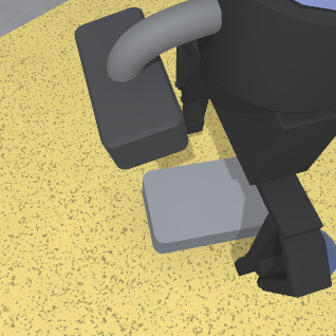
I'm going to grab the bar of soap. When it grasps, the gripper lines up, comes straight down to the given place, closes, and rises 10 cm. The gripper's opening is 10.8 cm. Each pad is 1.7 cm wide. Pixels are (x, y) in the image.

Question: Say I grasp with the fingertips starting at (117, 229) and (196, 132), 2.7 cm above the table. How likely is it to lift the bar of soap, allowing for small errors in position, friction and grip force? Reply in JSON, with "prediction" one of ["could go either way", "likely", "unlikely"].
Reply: {"prediction": "unlikely"}
